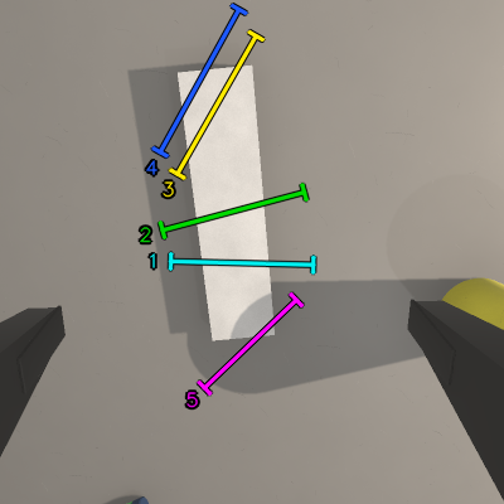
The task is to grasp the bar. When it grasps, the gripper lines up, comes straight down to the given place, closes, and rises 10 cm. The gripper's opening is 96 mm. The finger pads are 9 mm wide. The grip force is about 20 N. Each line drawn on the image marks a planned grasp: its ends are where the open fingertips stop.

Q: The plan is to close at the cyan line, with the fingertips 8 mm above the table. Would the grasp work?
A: Yes
